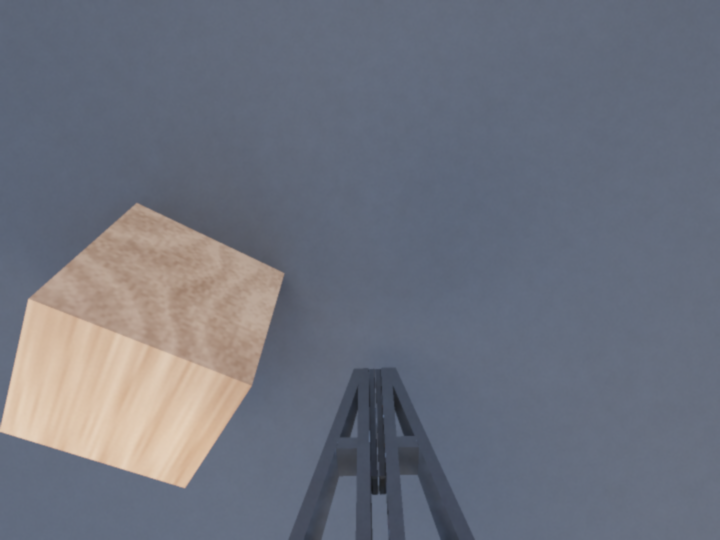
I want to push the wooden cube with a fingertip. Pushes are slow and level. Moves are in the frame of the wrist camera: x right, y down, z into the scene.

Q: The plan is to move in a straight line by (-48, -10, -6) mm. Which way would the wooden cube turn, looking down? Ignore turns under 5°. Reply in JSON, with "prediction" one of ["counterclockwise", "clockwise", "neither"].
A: {"prediction": "neither"}
